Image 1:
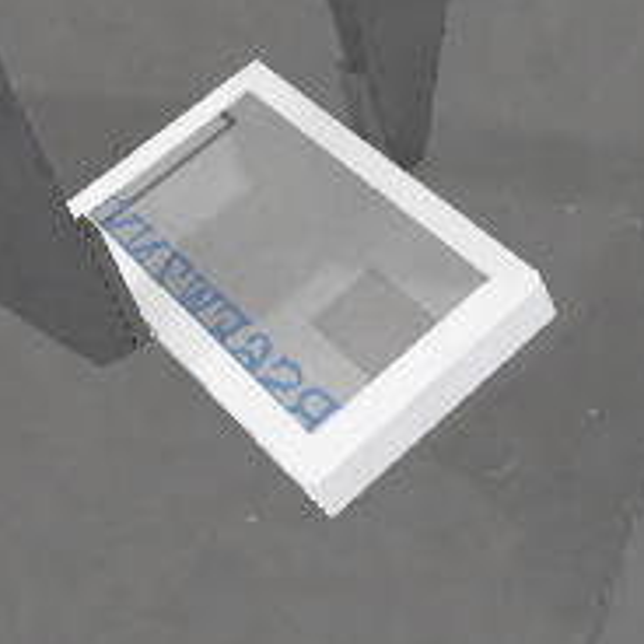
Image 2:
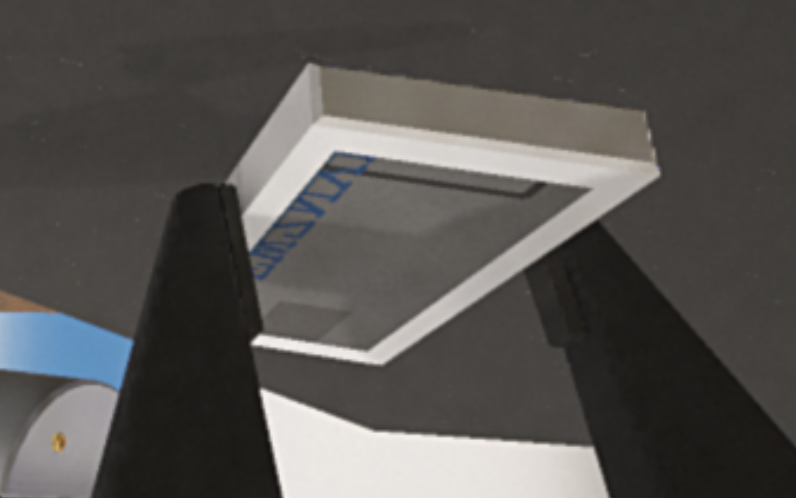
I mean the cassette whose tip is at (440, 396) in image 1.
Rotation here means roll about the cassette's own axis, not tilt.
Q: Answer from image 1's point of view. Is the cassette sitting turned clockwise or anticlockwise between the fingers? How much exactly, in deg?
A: Anticlockwise, 9°
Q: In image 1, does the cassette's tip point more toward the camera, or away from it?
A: Toward
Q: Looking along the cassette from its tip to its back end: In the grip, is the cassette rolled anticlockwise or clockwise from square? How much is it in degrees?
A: Anticlockwise, 9°
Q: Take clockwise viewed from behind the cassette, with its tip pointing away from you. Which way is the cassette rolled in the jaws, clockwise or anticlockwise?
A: Clockwise
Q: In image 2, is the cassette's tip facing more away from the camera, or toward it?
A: Away
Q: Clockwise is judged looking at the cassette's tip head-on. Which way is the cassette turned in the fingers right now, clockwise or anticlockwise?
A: Anticlockwise
